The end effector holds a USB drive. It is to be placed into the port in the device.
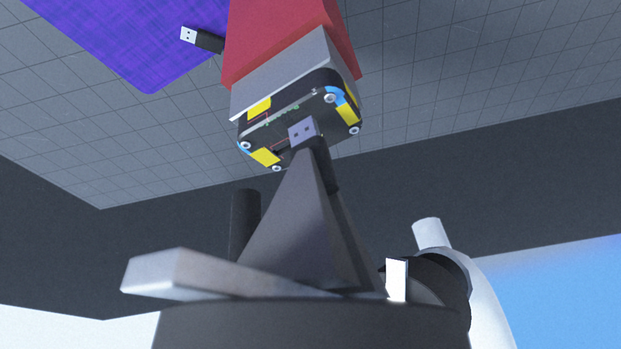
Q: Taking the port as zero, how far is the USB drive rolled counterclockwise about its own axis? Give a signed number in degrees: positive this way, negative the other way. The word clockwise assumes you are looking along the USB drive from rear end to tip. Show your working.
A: Across its tip, its midline runs from (290, 131) to (314, 117)
Matched to the port, that would run from (290, 131) to (313, 117)
So it's rolled about 0°
Answer: 0
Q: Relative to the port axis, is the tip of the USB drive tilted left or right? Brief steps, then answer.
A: Tip at (302, 124)
10 mm back along its center line: (306, 142)
If it were straight, that would be at (304, 142)
The difference has a component of 1.9 px right
At about 2.49 px/mm, that's 1.9 / 2.49 = 0.8 mm
Its rear end leans asin(0.8 / 10) = 5° that way, so its tip points left
Answer: left
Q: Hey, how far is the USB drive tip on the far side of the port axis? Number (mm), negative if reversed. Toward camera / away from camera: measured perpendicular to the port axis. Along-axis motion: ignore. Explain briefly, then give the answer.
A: Tip at (302, 124), port at (284, 148)
Gap along the axis ≈ 5.3 mm
Pushed straight in, it lands at (300, 115)
Its miss has a component of 31.0 px toward the camera
Scale that way ≈ 1.52 px/mm
Offset = 31.0 / 1.52 = 20.4 mm
Answer: -20.4
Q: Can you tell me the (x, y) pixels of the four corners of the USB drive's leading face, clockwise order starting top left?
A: (287, 128), (311, 114), (316, 120), (293, 133)
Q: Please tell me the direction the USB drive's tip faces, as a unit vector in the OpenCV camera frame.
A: [-0.19, -0.82, 0.54]
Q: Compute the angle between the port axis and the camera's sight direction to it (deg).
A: 49°
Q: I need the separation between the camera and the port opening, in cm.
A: 14.0 cm
